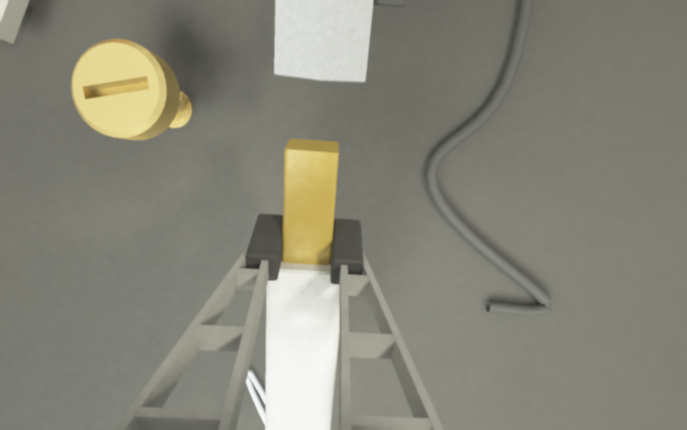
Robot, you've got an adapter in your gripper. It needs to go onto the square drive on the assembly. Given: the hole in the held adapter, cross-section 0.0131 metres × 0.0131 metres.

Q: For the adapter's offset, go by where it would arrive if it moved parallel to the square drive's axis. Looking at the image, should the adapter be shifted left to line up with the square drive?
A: Yes
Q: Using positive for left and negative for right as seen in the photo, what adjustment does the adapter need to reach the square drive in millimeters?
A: +0.9 mm
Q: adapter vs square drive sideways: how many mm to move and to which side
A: 0.9 mm, left
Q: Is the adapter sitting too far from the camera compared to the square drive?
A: Yes
